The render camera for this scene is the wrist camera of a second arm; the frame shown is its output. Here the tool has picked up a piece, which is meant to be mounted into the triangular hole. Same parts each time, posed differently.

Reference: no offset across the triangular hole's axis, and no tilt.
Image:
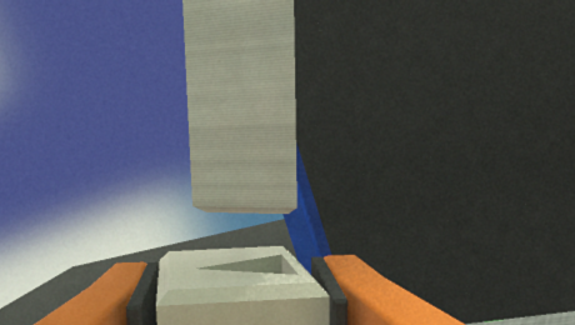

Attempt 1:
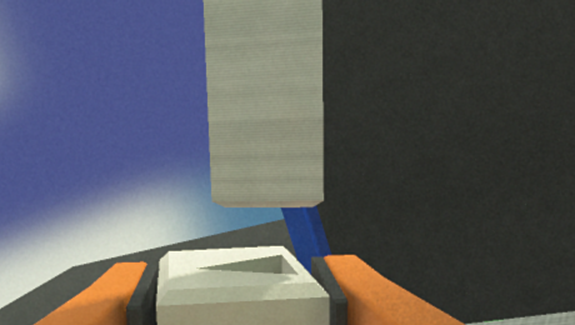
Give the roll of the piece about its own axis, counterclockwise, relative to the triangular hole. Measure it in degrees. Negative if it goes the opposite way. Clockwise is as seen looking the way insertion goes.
10

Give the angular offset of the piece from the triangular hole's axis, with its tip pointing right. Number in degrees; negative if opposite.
0

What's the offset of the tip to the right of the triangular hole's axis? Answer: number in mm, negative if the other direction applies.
3.1

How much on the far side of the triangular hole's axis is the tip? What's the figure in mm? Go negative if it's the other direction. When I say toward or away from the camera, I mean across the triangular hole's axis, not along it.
0.9

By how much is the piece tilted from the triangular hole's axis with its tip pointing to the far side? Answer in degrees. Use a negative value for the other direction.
0
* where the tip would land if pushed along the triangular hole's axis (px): (275, 264)
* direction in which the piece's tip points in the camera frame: [0.04, 0.97, 0.23]

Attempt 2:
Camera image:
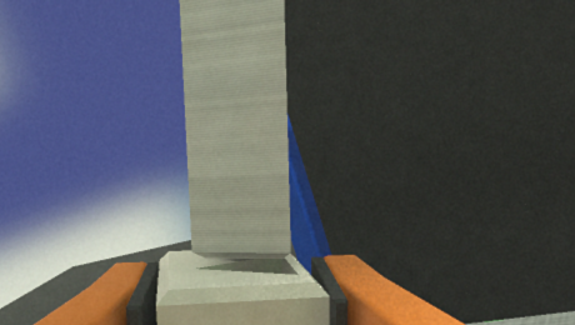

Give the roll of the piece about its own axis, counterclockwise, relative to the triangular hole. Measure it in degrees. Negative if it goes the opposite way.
0

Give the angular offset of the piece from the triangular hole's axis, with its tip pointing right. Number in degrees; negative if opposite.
0

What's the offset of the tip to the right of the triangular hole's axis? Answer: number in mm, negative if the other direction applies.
-0.9

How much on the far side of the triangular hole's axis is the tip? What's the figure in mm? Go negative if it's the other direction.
4.5

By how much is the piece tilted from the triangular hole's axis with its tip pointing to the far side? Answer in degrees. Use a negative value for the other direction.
-4
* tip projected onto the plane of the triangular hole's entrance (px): (253, 261)
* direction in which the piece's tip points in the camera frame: [0.04, 0.99, 0.17]

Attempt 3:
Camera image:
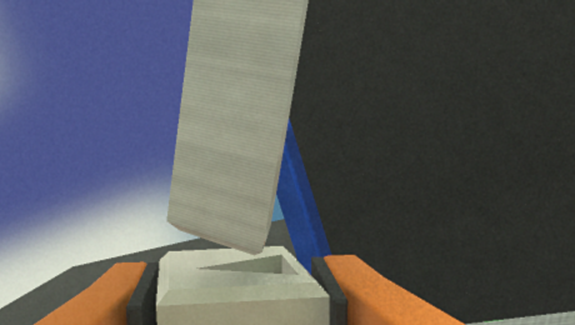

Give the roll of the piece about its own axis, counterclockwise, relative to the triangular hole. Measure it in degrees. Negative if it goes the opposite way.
-11

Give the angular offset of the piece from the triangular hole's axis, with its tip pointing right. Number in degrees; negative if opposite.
-10

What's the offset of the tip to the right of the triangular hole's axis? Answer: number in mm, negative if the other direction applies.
-4.3

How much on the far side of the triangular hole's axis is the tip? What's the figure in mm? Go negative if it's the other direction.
-9.6

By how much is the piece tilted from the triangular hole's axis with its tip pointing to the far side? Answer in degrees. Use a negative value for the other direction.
5
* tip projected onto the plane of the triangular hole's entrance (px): (233, 277)
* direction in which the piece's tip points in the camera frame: [-0.14, 0.94, 0.32]

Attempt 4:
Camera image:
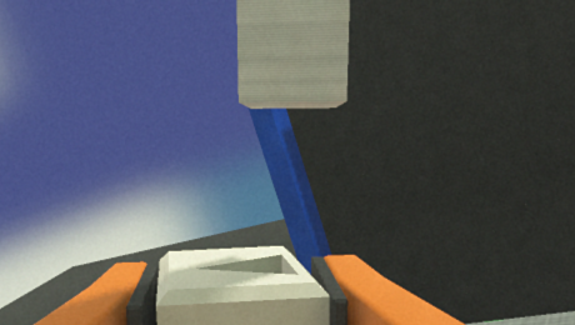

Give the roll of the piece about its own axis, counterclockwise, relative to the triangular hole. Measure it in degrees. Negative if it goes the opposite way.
15

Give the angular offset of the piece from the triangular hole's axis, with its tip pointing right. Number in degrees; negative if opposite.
-1

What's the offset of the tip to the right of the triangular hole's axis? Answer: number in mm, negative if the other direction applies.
7.3

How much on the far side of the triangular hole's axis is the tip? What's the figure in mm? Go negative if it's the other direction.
13.2

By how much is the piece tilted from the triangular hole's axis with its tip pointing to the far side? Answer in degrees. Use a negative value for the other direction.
6
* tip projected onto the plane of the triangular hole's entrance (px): (297, 251)
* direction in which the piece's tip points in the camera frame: [0.03, 0.94, 0.33]

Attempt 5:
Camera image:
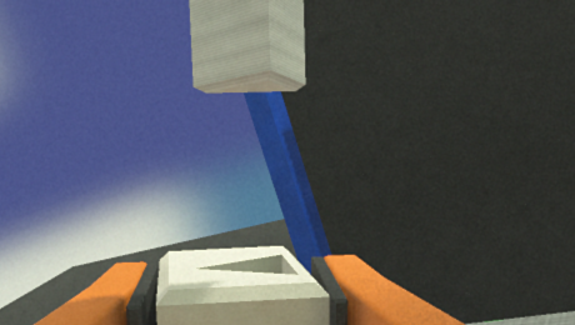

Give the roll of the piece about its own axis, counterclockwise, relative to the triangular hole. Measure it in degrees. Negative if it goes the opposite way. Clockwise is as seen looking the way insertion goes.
-25

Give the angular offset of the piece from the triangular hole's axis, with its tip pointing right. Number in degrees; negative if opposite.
0

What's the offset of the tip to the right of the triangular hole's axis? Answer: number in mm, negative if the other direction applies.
0.6

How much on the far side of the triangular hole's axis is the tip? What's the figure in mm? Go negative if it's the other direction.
-5.0

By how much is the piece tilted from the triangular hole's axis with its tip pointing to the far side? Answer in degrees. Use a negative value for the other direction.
-5
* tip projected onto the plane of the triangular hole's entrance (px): (261, 270)
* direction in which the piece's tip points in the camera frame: [0.04, 0.99, 0.15]

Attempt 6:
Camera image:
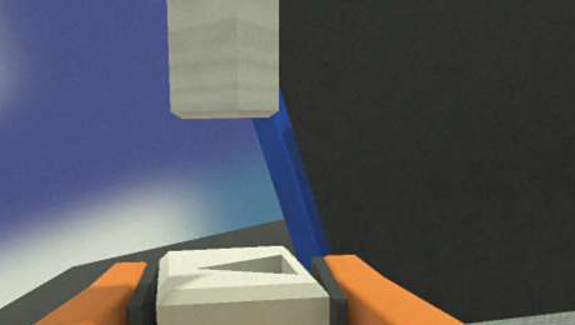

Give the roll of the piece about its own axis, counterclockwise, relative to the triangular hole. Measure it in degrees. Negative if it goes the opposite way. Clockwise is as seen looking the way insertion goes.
-27

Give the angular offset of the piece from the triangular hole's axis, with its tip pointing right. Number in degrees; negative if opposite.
-1

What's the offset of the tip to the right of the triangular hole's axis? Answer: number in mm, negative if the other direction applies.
-4.2

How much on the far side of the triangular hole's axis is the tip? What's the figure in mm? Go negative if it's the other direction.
-0.3

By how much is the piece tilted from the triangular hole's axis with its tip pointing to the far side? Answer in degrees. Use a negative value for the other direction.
0
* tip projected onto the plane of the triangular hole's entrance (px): (234, 266)
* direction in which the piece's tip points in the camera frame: [0.02, 0.97, 0.23]
